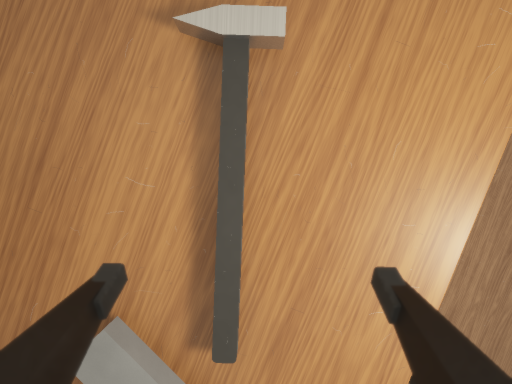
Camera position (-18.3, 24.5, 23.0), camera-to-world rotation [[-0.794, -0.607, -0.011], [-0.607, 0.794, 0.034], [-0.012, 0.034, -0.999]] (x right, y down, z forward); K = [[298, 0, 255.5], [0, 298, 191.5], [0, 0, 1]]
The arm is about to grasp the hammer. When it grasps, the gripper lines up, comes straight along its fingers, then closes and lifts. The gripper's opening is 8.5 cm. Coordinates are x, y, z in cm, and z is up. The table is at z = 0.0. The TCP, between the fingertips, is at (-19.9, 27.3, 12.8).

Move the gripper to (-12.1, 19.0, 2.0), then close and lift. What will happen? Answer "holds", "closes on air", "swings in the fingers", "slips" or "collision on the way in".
closes on air

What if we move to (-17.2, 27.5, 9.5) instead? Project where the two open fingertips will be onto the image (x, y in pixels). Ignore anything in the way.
(107, 216) and (293, 219)
